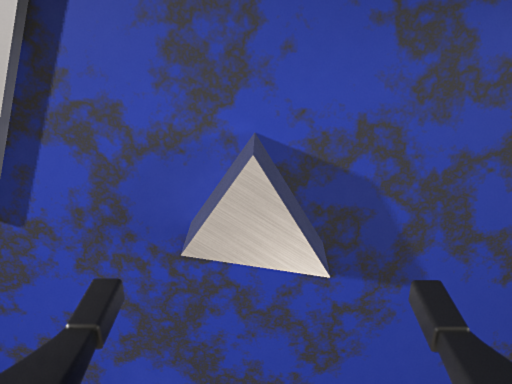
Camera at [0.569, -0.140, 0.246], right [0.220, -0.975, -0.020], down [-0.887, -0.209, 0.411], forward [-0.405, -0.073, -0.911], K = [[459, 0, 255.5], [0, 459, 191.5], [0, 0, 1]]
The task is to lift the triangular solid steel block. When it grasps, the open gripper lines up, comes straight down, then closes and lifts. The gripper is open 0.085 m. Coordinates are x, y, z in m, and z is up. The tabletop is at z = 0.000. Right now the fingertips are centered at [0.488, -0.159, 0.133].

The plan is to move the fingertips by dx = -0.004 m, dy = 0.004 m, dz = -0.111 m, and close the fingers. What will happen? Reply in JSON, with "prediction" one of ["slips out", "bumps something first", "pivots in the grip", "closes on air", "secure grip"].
{"prediction": "slips out"}

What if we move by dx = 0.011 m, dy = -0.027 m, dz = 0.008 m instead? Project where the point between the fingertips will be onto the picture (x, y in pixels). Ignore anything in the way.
[372, 294]

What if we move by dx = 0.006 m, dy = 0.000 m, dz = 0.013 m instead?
[271, 299]

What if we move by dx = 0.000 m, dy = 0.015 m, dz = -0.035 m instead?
[224, 223]
